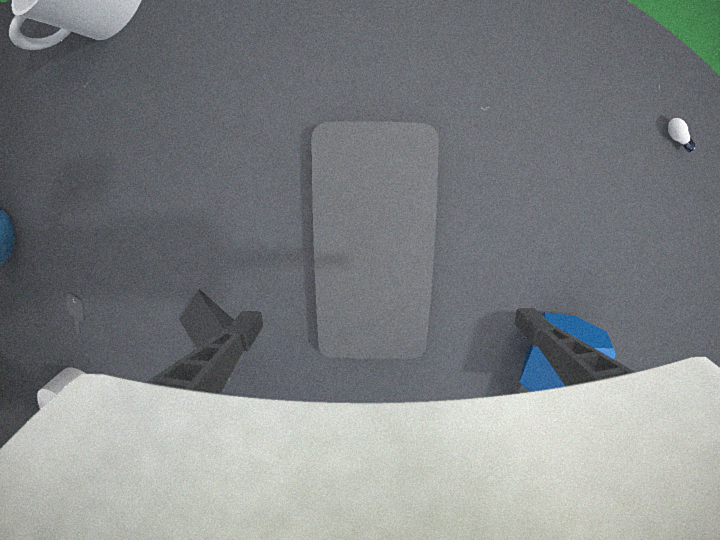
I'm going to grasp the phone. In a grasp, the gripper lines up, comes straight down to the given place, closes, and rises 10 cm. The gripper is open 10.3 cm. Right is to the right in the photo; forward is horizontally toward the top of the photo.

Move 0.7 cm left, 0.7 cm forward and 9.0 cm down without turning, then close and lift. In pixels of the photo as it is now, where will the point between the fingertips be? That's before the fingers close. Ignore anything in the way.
(372, 247)

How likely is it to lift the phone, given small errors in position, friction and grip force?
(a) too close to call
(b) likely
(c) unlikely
b

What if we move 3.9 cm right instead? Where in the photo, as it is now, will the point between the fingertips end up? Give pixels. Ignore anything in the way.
(486, 319)

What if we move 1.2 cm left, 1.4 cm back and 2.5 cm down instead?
(362, 323)

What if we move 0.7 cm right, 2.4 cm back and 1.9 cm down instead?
(402, 348)

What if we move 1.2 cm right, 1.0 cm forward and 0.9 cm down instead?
(420, 288)

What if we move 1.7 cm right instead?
(435, 320)

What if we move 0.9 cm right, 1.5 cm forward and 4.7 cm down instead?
(403, 253)

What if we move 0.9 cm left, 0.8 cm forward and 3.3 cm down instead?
(369, 273)

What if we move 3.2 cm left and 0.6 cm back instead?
(309, 333)
